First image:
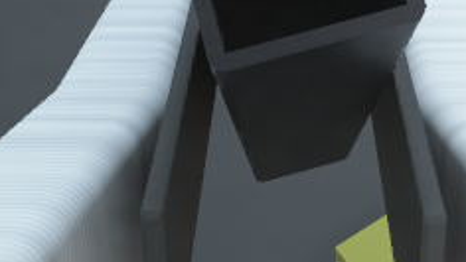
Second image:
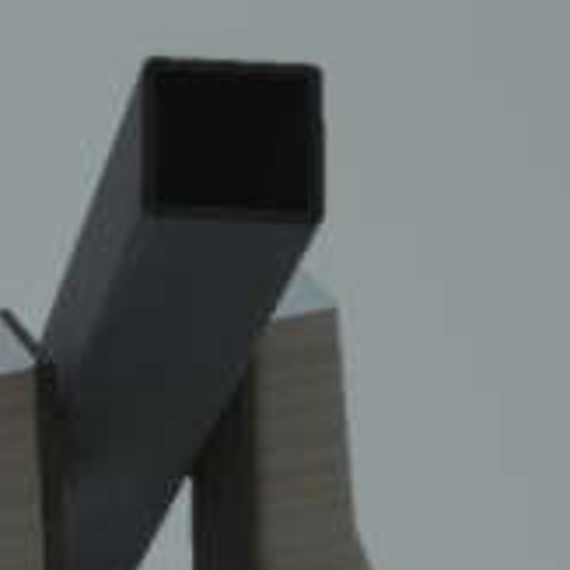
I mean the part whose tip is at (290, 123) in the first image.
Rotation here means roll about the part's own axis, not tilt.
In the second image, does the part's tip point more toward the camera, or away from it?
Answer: Toward
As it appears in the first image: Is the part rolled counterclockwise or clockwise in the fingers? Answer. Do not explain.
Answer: Counterclockwise
